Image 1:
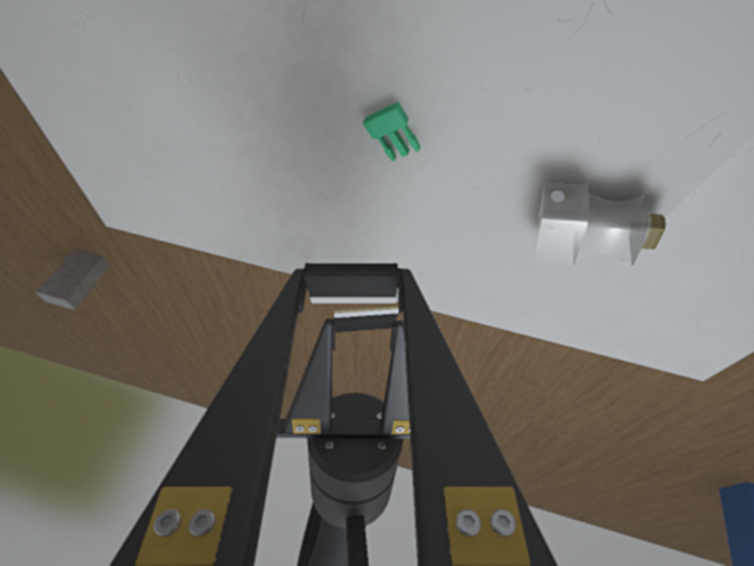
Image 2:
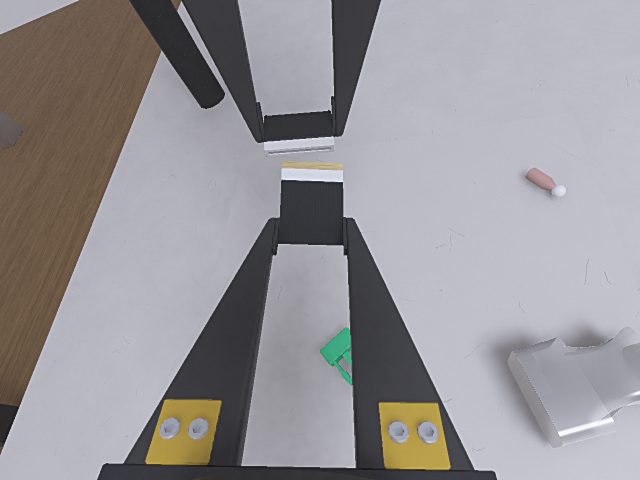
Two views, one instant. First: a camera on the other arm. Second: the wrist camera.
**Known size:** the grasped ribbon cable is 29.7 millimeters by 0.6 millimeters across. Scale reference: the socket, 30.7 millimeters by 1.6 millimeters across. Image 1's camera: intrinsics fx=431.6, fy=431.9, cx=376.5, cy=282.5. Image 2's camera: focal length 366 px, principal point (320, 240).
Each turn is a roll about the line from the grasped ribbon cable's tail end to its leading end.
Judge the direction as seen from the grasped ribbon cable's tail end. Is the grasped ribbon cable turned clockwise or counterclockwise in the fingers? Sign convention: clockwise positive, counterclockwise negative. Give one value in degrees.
6
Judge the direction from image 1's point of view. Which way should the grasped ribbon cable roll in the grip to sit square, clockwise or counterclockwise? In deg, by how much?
6° clockwise
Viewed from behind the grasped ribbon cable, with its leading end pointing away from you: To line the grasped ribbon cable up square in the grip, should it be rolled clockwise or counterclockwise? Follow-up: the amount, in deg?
6° counterclockwise
